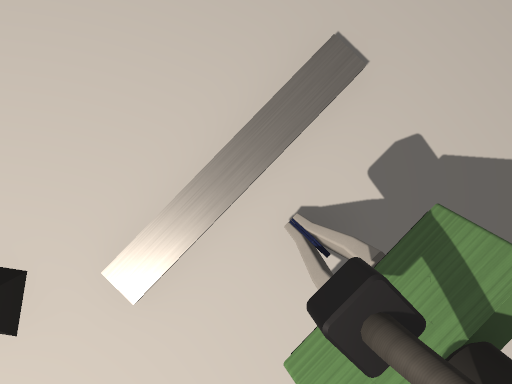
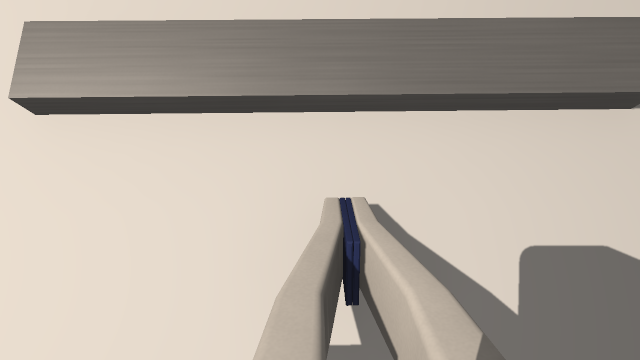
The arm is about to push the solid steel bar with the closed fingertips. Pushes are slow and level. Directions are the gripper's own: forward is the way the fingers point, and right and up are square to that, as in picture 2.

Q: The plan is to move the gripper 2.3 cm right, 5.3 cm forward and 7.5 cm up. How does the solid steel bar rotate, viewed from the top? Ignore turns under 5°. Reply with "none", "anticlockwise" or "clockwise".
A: anticlockwise

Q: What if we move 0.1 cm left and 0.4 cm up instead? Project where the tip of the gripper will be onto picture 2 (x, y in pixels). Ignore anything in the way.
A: [342, 215]

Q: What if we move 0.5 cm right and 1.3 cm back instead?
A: [362, 243]

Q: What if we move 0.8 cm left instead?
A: [321, 224]

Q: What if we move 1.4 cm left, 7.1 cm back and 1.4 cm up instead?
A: [295, 337]
